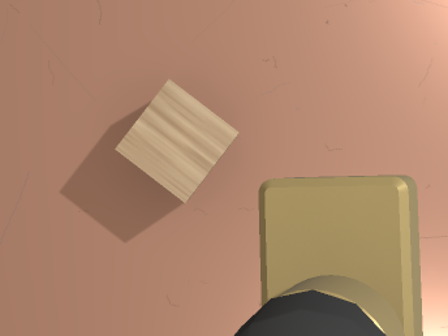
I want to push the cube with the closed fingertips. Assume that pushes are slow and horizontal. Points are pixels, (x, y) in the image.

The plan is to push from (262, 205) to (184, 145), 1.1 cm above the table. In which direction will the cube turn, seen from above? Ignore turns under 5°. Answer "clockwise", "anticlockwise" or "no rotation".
no rotation
